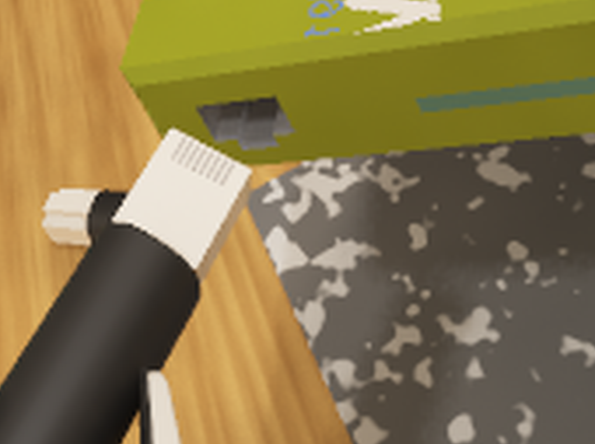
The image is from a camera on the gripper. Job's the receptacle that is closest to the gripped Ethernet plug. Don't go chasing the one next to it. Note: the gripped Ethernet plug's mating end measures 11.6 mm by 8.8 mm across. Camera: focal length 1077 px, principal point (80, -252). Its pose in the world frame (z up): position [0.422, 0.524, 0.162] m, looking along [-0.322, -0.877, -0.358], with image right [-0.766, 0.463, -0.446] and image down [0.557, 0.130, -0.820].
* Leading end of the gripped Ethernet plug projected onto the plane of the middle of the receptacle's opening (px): (223, 101)

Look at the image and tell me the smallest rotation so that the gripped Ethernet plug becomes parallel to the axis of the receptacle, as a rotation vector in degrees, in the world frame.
[0, 0, 19]

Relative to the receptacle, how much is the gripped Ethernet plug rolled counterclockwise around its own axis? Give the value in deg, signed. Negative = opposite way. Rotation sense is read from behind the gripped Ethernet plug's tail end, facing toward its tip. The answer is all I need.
-27

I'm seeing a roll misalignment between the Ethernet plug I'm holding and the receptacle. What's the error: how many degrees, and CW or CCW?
27° CW
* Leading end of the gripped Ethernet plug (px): (211, 160)

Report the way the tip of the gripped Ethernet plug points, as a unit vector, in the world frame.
[-0.93, -0.37, -0.01]
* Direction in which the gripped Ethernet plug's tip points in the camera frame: [0.55, -0.56, 0.62]

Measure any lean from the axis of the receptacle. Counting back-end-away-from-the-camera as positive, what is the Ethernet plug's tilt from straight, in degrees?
10 degrees

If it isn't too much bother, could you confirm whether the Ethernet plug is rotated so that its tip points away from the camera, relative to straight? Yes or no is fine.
No

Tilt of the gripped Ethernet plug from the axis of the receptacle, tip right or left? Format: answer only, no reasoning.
Right

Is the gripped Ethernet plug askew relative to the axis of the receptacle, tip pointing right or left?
Right
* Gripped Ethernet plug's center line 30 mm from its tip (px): (86, 371)

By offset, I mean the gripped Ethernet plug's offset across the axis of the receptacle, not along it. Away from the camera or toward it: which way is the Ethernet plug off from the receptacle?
toward

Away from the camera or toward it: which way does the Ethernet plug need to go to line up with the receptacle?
away

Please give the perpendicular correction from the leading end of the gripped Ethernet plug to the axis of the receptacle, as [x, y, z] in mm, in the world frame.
[-1.0, 1.1, -3.9]
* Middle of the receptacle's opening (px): (244, 119)

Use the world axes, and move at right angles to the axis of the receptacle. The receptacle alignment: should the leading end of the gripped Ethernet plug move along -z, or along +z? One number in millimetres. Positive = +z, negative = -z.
-4
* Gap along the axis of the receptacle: 10 mm
